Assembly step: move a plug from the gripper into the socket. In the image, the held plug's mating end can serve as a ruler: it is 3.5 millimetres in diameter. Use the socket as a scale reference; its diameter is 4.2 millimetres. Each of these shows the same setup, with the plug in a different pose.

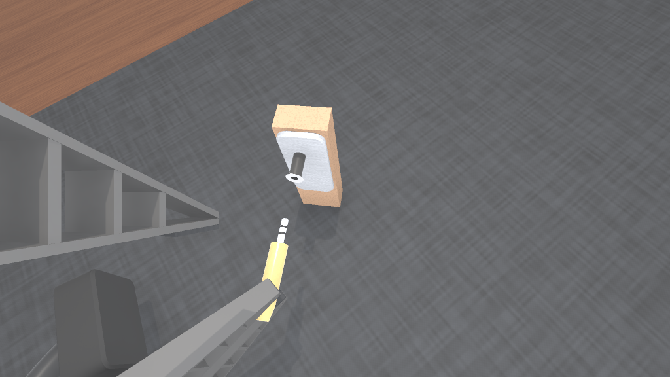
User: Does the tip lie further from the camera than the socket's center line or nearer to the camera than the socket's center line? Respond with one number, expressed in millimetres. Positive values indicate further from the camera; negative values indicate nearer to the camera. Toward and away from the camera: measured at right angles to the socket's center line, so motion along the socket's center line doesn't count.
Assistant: 0.0

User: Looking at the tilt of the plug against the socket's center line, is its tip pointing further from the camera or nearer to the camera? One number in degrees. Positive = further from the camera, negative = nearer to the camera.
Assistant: 0.0

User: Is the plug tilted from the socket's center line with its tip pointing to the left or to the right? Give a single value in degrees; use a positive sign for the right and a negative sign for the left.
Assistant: 0.0

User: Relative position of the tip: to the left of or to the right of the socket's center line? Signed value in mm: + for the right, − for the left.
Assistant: 0.0

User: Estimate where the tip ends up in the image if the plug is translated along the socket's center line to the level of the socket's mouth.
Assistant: [294, 178]

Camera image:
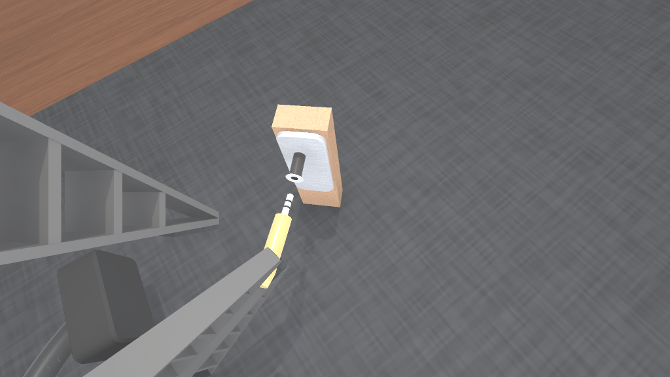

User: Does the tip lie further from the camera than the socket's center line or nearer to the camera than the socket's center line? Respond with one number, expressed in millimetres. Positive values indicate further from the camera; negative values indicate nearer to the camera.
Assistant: -0.3

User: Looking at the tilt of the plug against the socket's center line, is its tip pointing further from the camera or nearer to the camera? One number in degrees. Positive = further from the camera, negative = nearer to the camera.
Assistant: 4.2

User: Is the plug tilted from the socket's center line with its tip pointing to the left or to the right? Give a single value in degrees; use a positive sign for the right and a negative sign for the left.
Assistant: 4.4

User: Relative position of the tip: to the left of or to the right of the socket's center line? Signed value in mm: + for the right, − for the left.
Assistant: 0.0

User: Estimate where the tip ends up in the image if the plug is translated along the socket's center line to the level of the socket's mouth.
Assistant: [294, 178]

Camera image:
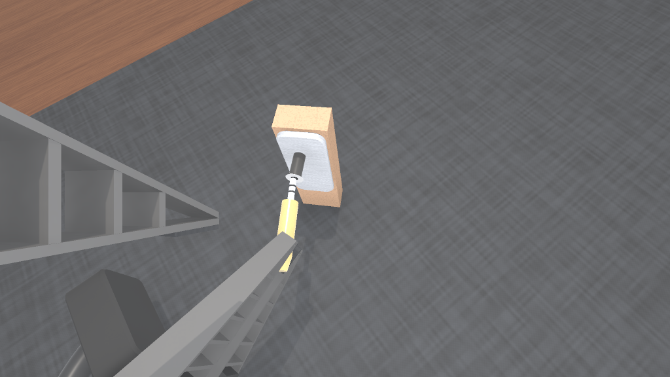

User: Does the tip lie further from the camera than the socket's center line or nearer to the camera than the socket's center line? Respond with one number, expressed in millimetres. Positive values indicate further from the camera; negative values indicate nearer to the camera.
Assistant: -1.4

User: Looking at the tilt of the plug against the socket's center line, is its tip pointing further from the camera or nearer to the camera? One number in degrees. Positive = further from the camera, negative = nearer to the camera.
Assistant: -0.7

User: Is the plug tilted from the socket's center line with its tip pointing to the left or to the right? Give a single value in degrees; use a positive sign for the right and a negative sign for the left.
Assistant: -4.7

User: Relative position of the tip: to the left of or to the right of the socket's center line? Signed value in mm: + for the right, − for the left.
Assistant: -0.6

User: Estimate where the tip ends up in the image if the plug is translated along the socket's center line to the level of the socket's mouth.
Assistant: [293, 177]
